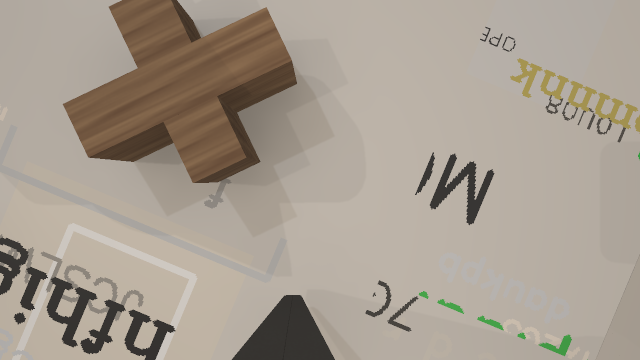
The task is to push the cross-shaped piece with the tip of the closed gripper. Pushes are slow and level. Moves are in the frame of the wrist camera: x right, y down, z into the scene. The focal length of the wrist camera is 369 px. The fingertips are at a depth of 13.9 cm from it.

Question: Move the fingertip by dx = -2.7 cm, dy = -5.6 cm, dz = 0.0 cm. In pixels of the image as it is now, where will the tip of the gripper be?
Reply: [221, 149]

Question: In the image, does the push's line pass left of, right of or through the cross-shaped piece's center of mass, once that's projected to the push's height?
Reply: Through it

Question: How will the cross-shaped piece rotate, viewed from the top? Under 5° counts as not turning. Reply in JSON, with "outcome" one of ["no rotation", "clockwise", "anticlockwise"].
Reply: {"outcome": "no rotation"}
